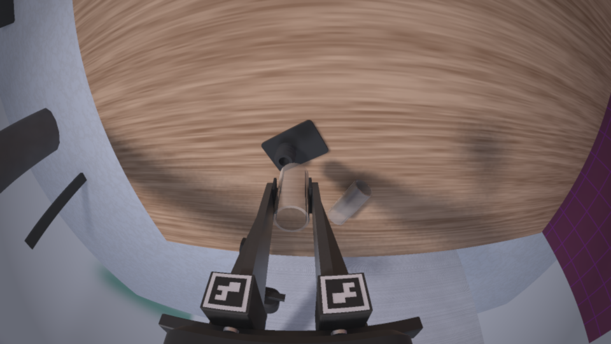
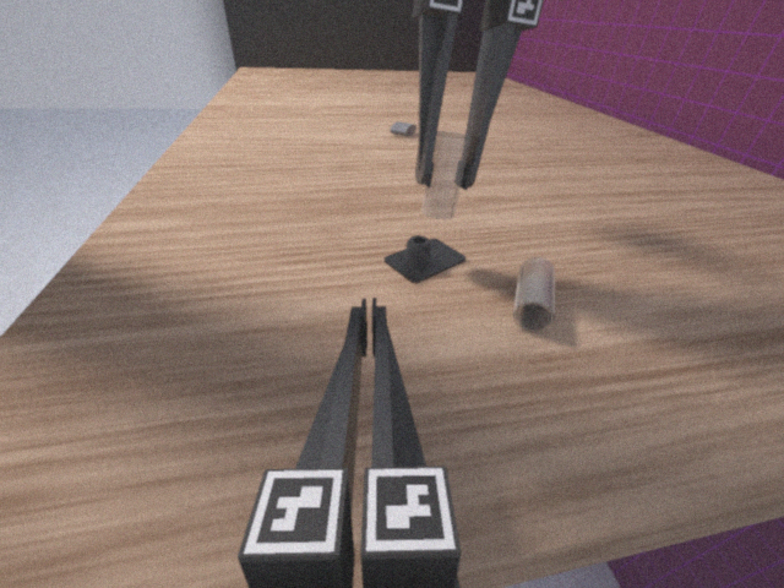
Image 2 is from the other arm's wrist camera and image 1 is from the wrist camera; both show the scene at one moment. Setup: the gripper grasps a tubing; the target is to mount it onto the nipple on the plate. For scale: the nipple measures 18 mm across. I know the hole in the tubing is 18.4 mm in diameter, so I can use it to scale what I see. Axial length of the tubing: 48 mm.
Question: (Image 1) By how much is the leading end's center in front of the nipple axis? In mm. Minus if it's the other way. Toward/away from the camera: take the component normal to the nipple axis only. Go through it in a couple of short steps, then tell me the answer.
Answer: Image 1: leading end at (294, 175), nipple at (284, 161)
Image 2: leading end at (437, 213), nipple at (419, 240)
Let g be the gap along the axis, d the offset away from image 1's camera, and s the offset to the right in image 1
s ≈ 10.4 mm
In image 1 it looks 7.7 mm out along the axis: 0.58 g + 0.81 d - 0.04 s = 7.7
In image 2 it looks 18.6 mm out along the axis: 0.87 g - 0.5 d + 0.02 s = 18.6
Solving: g = 19.1 mm, d = -3.6 mm
Answer: +3.6
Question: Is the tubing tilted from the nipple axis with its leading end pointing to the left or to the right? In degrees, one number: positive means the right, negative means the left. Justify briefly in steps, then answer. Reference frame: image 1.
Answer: Leading end at (294, 175)
30 mm back along its center line: (292, 199)
If it were straight, that would be at (289, 202)
The difference has a component of 2.4 px to the right
At about 1.52 px/mm, that's 2.4 / 1.52 = 1.6 mm
Its rear end leans asin(1.6 / 30) = 3° that way, so its leading end points to the left
Answer: -3
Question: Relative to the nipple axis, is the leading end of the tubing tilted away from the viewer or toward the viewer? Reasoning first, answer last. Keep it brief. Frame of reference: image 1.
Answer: Leading end at (294, 175)
30 mm back along its center line: (292, 199)
If it were straight, that would be at (289, 202)
The difference has a component of 3.3 px toward the viewer
At about 1.08 px/mm, that's 3.3 / 1.08 = 3.1 mm
Its rear end leans asin(3.1 / 30) = 6° that way, so its leading end points away from the viewer
Answer: Away
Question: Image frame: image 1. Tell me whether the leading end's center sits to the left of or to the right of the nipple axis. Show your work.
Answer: Leading end at (294, 175), nipple at (284, 161)
Gap along the axis ≈ 19.1 mm
Pushed straight on, it lands at (297, 161)
Its miss has a component of 12.5 px to the right
Scale that way ≈ 1.2 px/mm
Offset = 12.5 / 1.2 = 10.4 mm
Answer: Right
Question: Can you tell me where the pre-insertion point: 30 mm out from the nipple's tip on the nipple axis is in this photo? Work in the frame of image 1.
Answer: (277, 184)
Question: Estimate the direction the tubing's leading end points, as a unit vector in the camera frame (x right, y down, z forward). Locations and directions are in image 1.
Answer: [0.00, -0.53, 0.85]
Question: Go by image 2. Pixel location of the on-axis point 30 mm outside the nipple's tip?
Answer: (423, 199)
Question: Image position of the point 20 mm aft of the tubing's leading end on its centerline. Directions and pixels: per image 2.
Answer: (443, 183)
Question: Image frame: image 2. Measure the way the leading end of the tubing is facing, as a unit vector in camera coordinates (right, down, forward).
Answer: [-0.10, 0.84, 0.53]
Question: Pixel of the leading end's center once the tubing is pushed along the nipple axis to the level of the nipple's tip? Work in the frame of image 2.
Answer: (434, 238)
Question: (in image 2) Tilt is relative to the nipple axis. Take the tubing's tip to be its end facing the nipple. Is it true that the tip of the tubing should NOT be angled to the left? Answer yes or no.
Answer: yes
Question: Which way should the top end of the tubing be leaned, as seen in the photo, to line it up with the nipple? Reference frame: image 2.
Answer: Left
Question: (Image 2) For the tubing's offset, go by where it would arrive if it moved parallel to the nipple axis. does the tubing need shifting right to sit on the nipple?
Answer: no
